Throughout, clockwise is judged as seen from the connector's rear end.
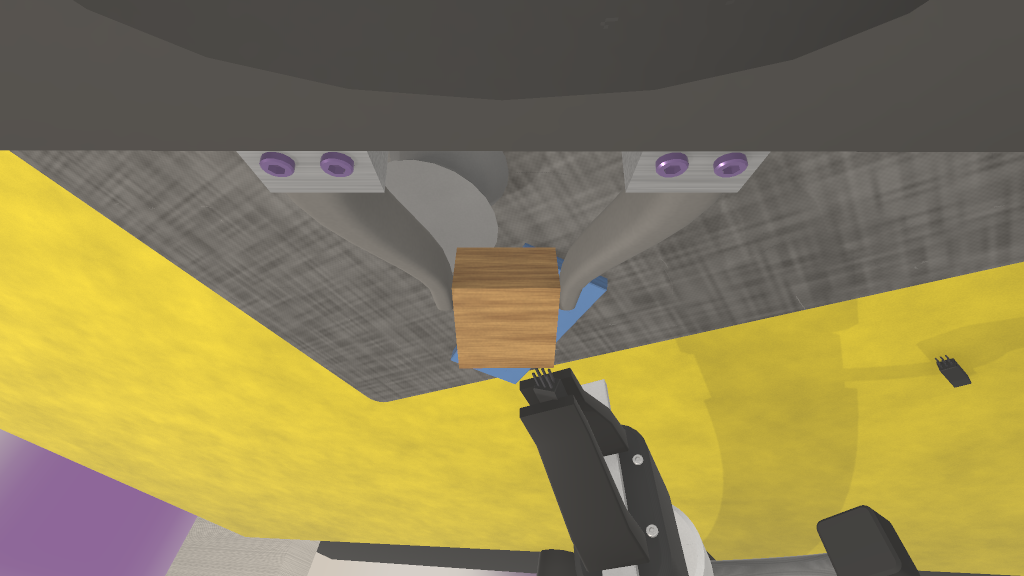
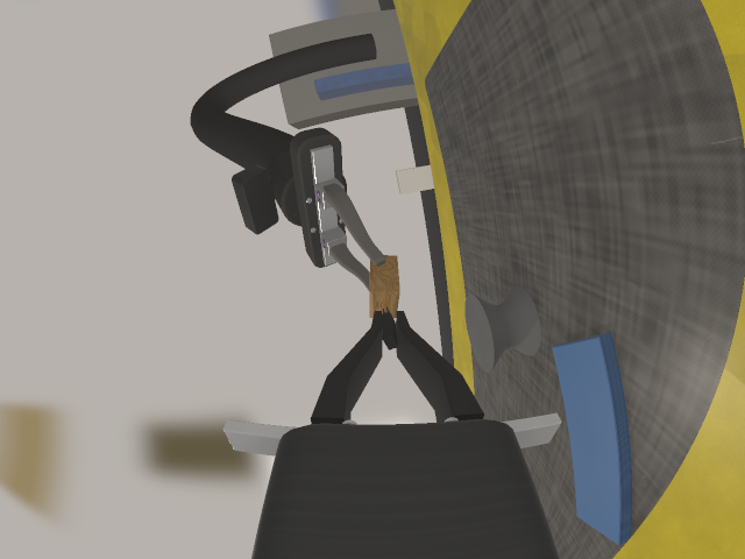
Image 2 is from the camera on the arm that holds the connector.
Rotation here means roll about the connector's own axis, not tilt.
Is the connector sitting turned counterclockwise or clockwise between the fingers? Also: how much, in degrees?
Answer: counterclockwise, 25 degrees

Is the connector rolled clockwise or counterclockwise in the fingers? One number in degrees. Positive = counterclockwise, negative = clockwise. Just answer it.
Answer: 25
